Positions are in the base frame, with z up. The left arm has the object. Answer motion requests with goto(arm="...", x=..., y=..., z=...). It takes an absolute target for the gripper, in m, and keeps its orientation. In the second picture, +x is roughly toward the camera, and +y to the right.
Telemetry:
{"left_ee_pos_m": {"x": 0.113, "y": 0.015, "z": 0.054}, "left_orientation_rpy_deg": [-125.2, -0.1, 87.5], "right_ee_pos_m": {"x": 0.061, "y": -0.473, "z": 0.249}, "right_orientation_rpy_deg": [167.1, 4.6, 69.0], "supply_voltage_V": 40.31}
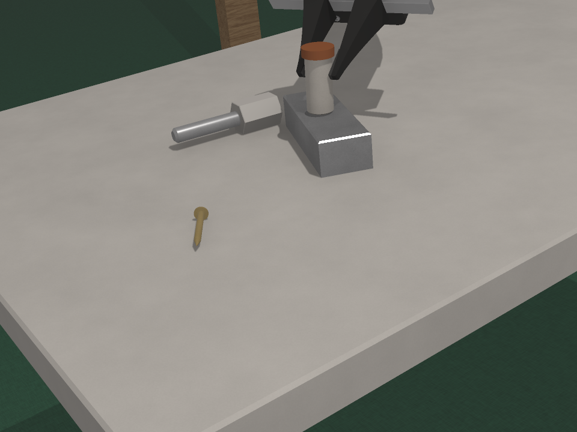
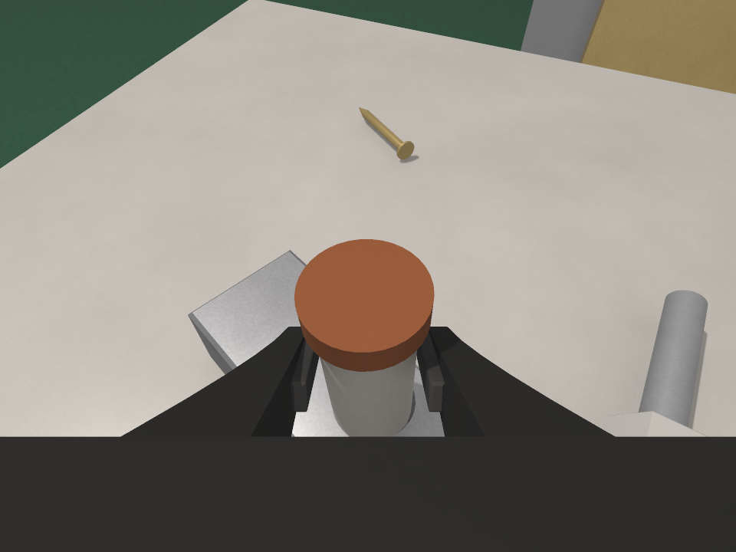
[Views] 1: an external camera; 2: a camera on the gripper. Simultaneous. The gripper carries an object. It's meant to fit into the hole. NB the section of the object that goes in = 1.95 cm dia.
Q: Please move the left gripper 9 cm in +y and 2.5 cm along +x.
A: goto(arm="left", x=0.138, y=0.105, z=0.054)

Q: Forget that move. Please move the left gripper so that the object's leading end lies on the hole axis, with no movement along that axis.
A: goto(arm="left", x=0.111, y=0.016, z=0.054)
